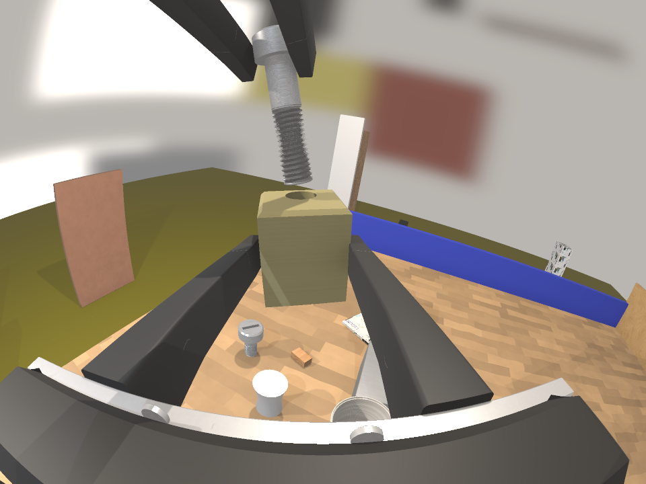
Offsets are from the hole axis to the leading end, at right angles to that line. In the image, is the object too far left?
Yes
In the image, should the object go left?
No
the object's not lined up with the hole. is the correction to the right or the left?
to the right
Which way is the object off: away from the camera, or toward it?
toward
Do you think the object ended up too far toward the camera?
Yes
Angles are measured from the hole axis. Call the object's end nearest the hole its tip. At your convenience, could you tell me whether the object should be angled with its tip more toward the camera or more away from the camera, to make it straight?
Away
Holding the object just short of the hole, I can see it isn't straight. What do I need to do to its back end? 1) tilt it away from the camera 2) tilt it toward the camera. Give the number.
2
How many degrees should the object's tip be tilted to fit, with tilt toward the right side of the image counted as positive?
-9°
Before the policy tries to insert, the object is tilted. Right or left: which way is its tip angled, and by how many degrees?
Right, 9 degrees
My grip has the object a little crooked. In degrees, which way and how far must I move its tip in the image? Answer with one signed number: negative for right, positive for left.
9°
